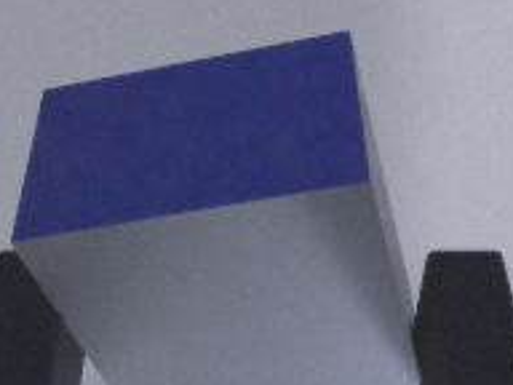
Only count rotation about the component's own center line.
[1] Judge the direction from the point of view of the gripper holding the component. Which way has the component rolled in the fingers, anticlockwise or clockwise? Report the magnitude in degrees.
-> anticlockwise, 14.0°

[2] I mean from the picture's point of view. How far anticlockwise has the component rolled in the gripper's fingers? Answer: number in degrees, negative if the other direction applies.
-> 14.0
